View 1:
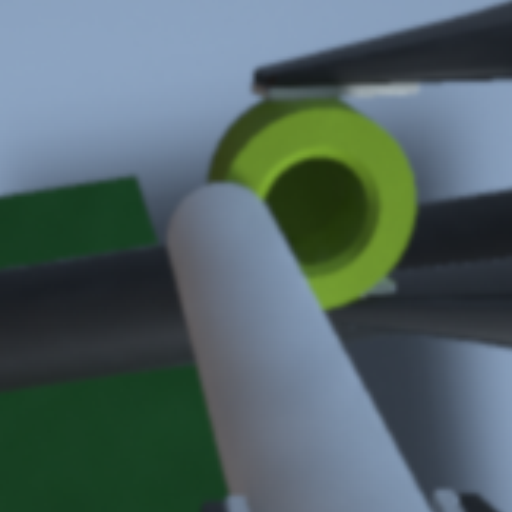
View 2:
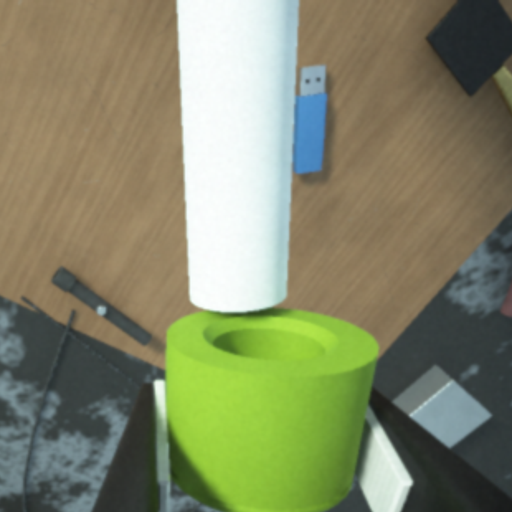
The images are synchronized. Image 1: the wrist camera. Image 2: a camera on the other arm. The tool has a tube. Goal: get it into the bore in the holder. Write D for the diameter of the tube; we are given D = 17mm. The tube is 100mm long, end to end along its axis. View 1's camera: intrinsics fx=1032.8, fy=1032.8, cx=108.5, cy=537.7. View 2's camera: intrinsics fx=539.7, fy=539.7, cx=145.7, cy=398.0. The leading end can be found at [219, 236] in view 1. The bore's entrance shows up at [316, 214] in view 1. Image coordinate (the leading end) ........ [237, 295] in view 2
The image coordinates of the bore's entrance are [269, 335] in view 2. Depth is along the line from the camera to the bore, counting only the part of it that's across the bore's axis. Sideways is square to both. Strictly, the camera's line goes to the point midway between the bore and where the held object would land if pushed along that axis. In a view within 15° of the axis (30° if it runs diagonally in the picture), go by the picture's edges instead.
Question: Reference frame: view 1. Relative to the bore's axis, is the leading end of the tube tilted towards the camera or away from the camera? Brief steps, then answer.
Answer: Leading end at [219, 236]
50 mm back along its center line: [271, 370]
If it were straight, that would be at [257, 339]
The difference has a component of 34.2 px away from the camera
At about 7.78 px/mm, that's 34.2 / 7.78 = 4.4 mm
Its tail end leans asin(4.4 / 50) = 5° that way, so its leading end points towards the camera
So: towards
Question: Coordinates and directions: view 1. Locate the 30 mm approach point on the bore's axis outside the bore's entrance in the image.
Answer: [353, 264]
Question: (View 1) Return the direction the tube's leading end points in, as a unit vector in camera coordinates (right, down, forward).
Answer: [-0.04, -0.56, 0.82]
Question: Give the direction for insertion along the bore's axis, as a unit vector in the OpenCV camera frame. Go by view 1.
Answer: [0.00, -0.50, 0.87]
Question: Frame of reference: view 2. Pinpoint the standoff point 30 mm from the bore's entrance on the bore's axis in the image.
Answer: [291, 119]
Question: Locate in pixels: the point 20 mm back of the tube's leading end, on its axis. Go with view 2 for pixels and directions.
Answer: [237, 176]
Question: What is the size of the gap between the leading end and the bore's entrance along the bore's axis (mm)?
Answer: 2.2
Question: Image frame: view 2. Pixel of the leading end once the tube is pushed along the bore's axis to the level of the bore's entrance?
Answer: [236, 307]
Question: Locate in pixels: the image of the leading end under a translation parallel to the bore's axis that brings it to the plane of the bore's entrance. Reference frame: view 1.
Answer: [218, 233]
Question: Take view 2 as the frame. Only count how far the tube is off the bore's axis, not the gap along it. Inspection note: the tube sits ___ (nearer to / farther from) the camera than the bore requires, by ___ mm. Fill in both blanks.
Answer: Farther from, 14.8 mm
